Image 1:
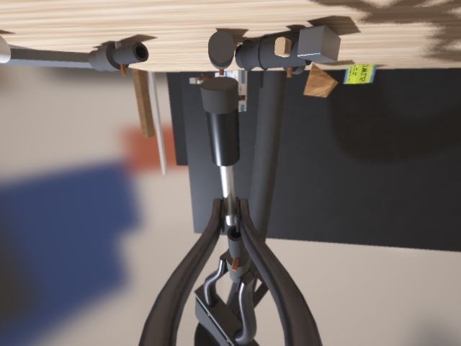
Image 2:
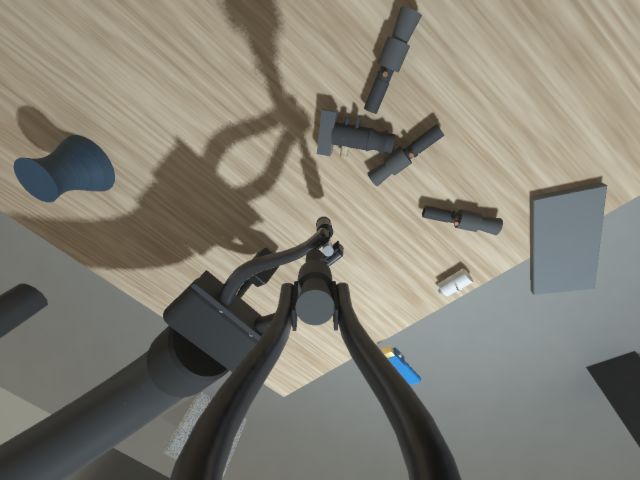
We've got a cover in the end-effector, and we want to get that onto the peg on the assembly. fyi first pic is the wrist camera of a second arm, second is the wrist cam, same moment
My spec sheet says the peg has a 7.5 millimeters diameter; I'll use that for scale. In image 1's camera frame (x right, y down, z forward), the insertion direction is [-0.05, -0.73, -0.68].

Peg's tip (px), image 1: (231, 221)
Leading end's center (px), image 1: (236, 232)
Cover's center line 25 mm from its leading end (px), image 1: (237, 249)
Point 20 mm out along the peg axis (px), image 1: (232, 235)
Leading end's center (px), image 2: (314, 257)
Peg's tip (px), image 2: (328, 251)
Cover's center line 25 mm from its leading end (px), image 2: (314, 269)
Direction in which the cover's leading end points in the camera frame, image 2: [-0.02, -0.25, 0.97]
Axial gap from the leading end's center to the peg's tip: 0.02 cm
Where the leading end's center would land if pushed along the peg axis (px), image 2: (314, 257)
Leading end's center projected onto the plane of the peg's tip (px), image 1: (236, 232)

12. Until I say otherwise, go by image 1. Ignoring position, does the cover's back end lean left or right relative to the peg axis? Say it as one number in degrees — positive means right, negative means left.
0

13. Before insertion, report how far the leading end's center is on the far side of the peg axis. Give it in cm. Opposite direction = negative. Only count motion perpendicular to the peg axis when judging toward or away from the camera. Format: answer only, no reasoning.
-0.99
